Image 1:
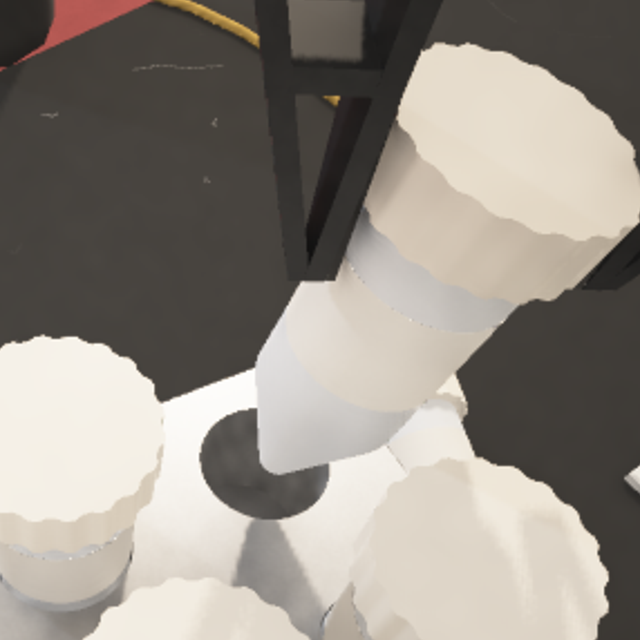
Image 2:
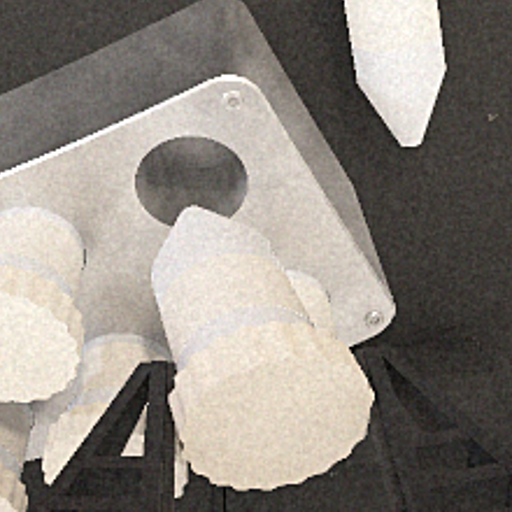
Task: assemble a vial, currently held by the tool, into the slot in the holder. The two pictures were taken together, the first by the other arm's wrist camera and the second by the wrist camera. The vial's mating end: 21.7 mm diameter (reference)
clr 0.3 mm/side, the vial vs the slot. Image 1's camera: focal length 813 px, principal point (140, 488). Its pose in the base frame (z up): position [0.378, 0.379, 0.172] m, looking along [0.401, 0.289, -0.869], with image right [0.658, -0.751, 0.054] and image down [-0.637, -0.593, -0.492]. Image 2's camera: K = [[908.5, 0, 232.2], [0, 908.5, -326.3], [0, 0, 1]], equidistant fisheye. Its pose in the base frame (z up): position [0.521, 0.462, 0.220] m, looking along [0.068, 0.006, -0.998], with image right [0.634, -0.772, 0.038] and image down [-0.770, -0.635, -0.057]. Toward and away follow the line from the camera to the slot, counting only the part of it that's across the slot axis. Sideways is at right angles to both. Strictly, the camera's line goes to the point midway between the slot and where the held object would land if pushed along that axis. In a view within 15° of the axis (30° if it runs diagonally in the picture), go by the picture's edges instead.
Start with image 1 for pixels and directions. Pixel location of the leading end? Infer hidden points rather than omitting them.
(275, 459)
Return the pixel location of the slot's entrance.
(264, 461)
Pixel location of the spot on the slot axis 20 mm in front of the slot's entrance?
(289, 391)
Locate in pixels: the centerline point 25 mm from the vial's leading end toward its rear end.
(346, 365)
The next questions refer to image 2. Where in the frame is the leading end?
(192, 217)
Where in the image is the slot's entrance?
(191, 184)
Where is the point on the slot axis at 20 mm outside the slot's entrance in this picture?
(191, 236)
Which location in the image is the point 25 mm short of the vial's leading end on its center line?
(221, 288)
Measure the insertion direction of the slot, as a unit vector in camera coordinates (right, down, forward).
[-0.04, 0.06, 1.00]
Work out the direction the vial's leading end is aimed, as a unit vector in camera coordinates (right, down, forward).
[-0.22, 0.05, 0.97]
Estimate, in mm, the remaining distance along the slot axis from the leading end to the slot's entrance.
7.0 mm
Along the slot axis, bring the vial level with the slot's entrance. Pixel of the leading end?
(193, 200)
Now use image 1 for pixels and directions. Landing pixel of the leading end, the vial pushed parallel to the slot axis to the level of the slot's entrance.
(267, 481)
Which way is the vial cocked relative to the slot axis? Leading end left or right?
left
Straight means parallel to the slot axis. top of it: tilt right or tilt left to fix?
left
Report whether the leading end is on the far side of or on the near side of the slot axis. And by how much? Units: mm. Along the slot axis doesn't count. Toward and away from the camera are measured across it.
3.5 mm to the near side
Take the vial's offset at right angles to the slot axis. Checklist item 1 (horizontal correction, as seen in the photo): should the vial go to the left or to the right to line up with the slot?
Left
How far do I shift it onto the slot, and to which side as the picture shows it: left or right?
1.5 mm to the left
